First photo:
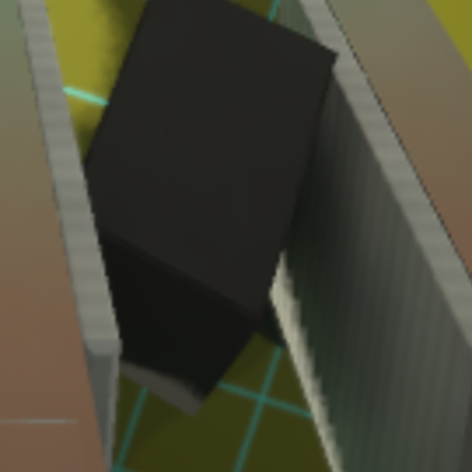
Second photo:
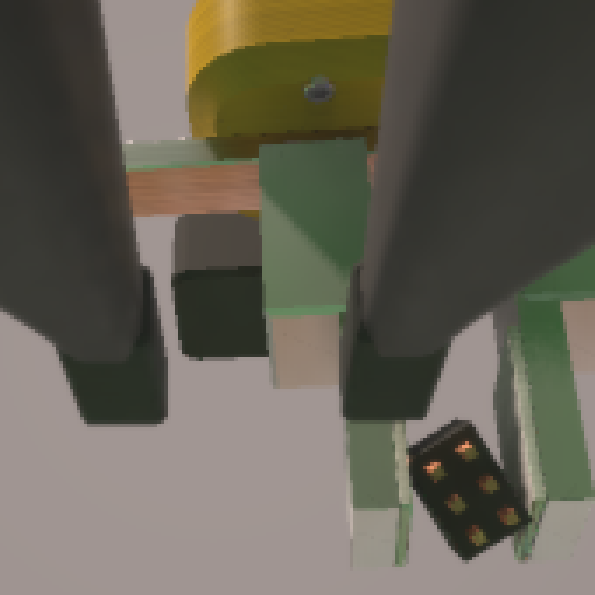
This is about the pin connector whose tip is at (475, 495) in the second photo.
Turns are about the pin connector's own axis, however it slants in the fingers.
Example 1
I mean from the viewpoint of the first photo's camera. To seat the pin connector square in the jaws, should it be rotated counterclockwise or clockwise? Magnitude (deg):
counterclockwise, 29°
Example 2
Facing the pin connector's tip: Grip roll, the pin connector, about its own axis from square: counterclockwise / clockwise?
counterclockwise
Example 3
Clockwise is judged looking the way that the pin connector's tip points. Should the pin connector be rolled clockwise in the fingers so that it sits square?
no
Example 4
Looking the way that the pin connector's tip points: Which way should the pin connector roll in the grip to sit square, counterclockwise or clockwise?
counterclockwise
